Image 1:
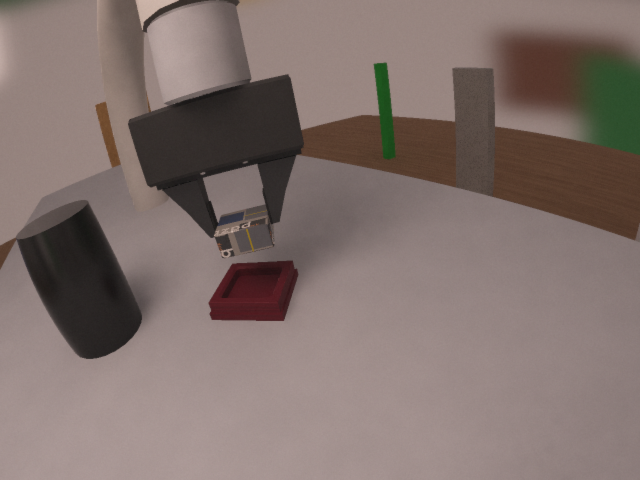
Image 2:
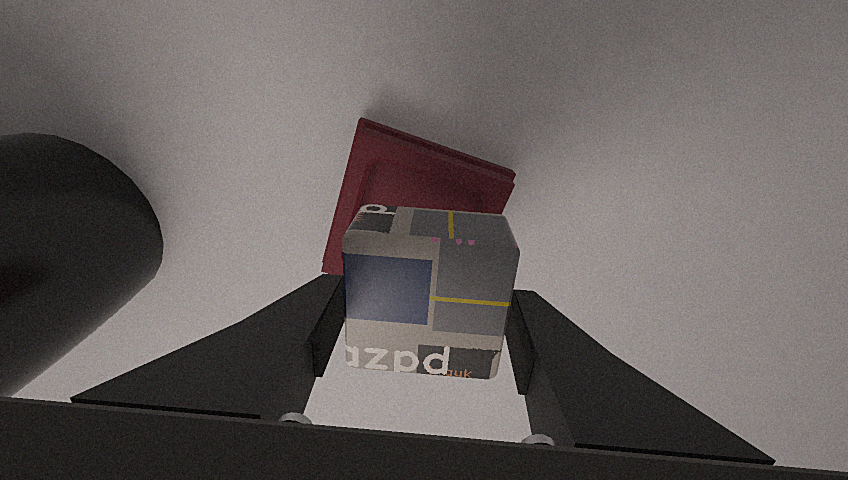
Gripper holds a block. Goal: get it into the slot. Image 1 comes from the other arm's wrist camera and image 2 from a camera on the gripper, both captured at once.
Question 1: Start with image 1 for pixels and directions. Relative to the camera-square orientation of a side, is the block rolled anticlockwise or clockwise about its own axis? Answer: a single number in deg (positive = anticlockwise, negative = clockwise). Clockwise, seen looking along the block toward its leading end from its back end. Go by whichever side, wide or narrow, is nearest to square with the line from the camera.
-10
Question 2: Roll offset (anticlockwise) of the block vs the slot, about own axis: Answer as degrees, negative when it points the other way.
15
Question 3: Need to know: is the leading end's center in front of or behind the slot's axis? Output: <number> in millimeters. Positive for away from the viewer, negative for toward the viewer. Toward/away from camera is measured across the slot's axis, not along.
1.4
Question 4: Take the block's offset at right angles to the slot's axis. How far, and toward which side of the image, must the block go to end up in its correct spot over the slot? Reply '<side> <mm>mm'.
left 7.1mm
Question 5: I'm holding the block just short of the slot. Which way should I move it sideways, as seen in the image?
Left.
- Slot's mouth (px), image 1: (252, 280)
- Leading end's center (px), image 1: (249, 241)
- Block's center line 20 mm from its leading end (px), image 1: (243, 220)
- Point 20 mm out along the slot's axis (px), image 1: (246, 262)
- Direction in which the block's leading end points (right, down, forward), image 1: [0.18, 0.87, 0.45]
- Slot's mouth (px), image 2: (412, 231)
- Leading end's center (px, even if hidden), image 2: (428, 273)
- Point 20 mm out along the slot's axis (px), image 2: (410, 252)
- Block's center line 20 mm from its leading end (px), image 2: (425, 308)
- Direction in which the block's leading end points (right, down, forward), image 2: [0.05, -0.42, 0.91]
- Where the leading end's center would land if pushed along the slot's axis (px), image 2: (428, 226)
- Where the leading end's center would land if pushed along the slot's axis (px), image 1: (259, 277)
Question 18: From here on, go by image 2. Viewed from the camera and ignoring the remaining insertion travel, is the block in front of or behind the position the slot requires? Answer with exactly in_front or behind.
in_front
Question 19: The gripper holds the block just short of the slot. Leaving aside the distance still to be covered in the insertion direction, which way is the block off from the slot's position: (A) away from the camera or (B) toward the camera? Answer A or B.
B
